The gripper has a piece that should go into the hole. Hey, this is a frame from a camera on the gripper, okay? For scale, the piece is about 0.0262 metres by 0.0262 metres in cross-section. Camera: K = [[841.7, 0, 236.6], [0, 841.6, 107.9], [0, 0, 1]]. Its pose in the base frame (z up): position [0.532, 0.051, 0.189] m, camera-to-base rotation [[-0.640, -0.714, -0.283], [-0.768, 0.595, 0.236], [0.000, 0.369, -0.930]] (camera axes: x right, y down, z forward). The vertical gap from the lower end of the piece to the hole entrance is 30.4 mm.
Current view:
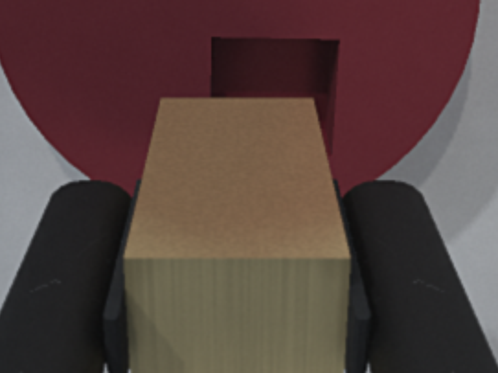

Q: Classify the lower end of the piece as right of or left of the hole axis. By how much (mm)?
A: 7.7 mm left

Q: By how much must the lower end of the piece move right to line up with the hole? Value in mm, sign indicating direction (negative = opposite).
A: 7.7

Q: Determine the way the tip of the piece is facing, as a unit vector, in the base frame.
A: [0.00, 0.00, -1.00]

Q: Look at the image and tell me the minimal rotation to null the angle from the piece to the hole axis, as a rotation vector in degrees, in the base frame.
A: [0, 0, 0]

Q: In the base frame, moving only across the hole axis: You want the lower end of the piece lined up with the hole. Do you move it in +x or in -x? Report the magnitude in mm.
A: 3.8 mm -x

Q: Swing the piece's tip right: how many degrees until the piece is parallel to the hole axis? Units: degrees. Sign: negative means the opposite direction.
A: 0

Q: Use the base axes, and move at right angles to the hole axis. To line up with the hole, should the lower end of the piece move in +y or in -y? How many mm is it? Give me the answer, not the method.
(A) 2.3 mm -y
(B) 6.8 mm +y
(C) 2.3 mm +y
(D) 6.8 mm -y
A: D
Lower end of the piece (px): [237, 166]
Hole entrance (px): [273, 98]
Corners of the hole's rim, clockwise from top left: [211, 37], [339, 39], [332, 156], [210, 154]
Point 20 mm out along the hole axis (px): [277, 136]
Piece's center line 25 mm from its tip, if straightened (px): [237, 238]
